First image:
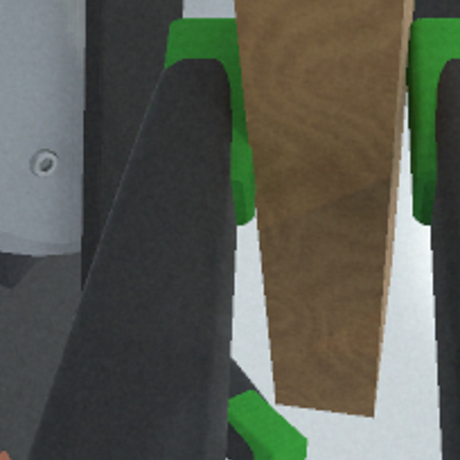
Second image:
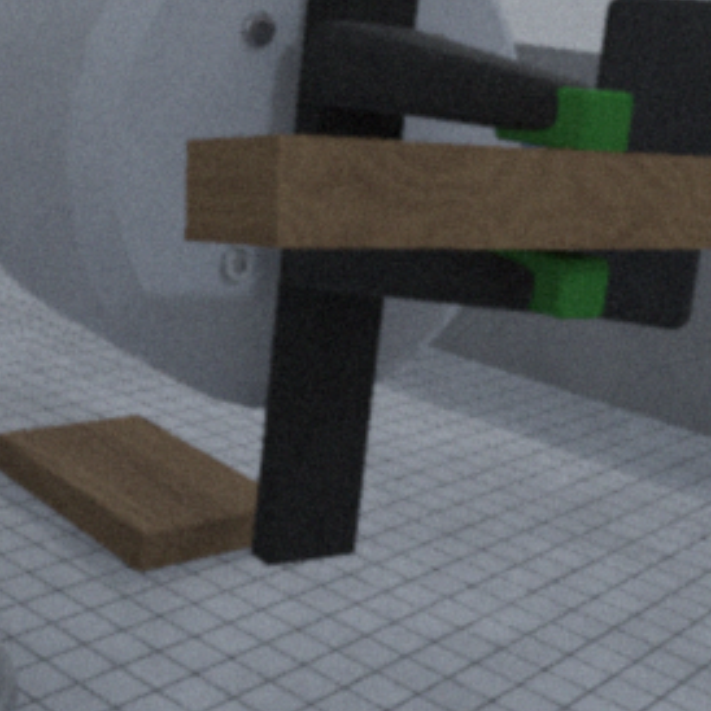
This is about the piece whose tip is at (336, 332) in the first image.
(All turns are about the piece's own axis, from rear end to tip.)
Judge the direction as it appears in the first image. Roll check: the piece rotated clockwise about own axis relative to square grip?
yes
